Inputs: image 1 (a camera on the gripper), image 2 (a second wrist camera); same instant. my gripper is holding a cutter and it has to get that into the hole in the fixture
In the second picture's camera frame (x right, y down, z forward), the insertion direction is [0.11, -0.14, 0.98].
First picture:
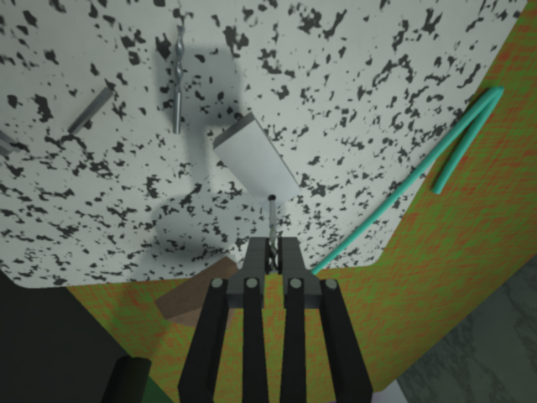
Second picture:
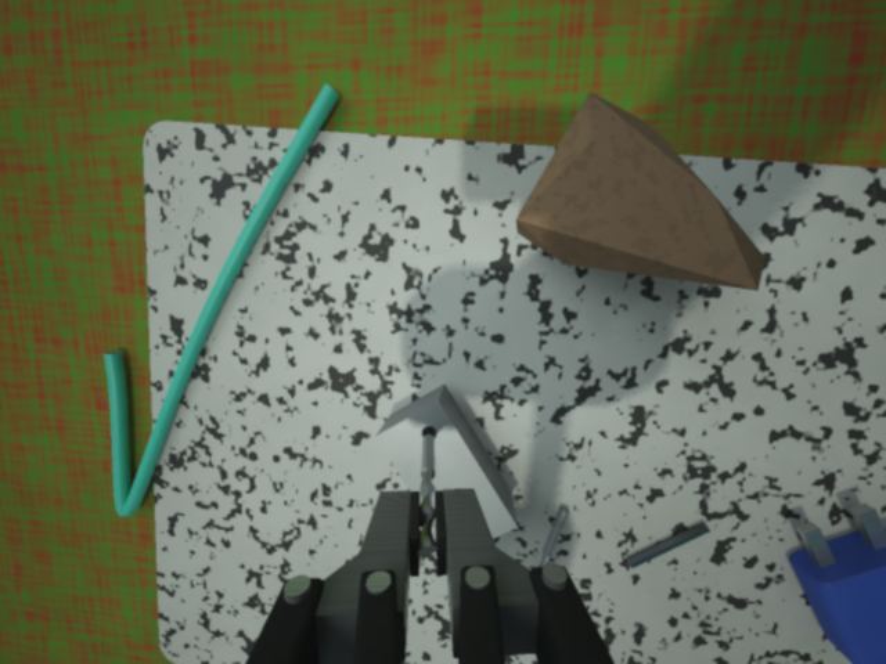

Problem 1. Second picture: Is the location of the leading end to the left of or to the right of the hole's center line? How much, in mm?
0.5 mm right

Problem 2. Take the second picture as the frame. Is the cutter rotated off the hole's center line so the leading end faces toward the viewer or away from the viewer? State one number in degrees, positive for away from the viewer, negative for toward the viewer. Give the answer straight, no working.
4

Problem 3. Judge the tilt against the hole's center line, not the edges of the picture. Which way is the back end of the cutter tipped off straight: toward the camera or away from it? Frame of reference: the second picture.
The back end is tipped toward the camera.

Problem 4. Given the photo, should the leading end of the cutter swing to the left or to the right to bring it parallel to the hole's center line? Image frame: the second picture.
Right

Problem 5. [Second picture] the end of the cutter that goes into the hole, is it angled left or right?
left
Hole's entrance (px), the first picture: (272, 197)
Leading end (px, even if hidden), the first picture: (272, 202)
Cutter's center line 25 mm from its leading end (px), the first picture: (272, 225)
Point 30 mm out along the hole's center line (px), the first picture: (279, 223)
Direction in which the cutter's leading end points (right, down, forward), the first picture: [0.00, -0.59, 0.80]
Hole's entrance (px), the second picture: (429, 433)
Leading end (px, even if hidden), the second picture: (428, 439)
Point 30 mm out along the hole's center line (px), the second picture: (416, 472)
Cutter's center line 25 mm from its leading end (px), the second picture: (428, 472)
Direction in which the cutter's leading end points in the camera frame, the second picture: [-0.04, -0.12, 0.99]
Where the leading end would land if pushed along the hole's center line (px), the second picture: (430, 433)
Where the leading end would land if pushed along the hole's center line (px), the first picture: (271, 198)
